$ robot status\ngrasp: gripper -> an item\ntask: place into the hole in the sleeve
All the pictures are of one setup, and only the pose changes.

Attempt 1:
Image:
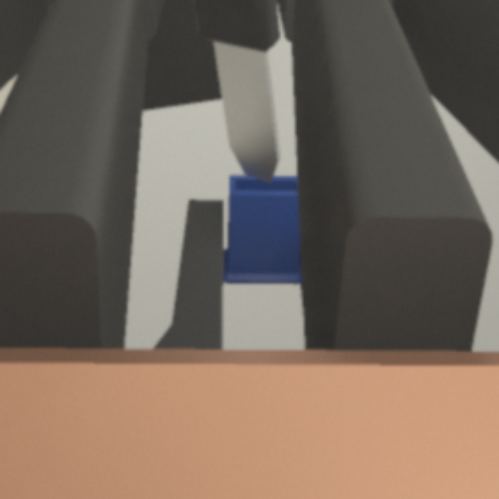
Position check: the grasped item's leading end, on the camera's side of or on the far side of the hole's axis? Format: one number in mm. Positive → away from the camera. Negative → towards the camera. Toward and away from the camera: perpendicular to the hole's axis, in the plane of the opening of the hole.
-0.4
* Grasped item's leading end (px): (257, 177)
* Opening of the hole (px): (265, 185)
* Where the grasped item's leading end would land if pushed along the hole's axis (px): (257, 185)

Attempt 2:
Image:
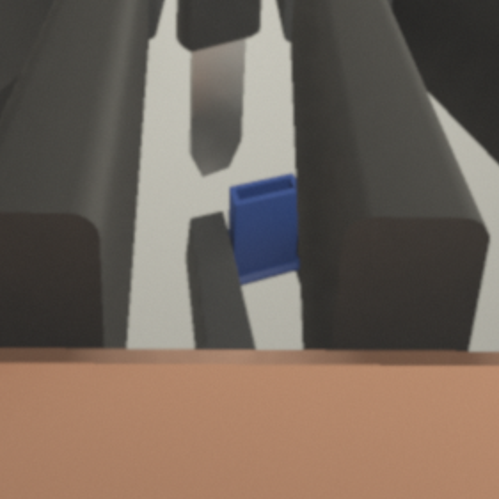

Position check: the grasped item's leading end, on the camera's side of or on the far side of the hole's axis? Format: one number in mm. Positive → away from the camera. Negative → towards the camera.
-5.1
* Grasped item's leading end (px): (215, 171)
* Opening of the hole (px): (265, 188)
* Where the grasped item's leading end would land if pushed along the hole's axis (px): (214, 200)

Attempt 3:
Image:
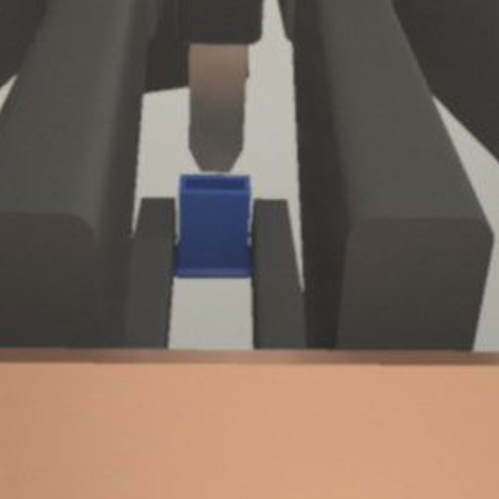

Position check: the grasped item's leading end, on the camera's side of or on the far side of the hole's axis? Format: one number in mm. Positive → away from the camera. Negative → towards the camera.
0.0
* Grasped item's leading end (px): (215, 171)
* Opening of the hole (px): (215, 184)
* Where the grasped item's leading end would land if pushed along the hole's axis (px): (215, 184)

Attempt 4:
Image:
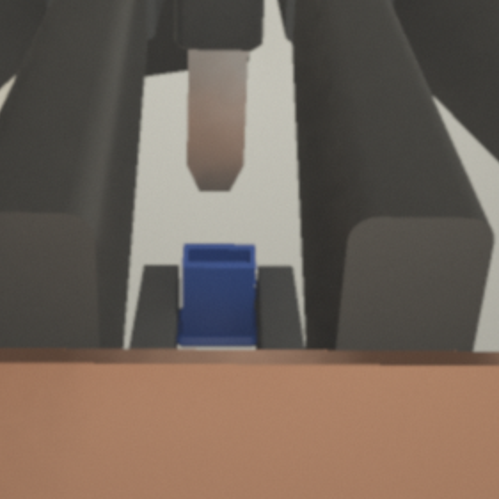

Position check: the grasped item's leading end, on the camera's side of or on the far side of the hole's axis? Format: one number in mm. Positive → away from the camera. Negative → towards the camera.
1.5
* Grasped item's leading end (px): (214, 190)
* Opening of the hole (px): (219, 255)
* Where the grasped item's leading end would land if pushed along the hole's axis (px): (212, 249)

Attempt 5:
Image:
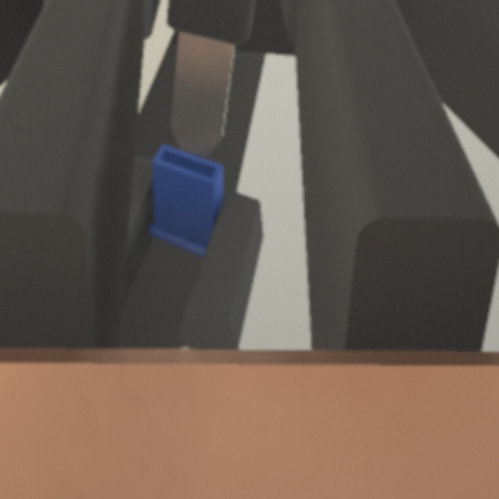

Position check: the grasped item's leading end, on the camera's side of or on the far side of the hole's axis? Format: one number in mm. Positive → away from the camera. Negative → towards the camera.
0.1
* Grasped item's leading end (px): (194, 152)
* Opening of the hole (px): (187, 163)
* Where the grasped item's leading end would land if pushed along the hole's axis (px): (194, 162)

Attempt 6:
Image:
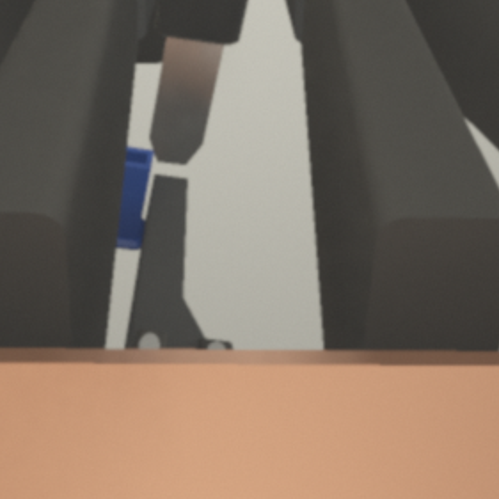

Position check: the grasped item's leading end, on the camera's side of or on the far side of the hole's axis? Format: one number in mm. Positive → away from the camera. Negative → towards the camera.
-0.8
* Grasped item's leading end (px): (171, 162)
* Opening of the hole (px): (117, 154)
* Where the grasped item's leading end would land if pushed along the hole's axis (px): (171, 164)
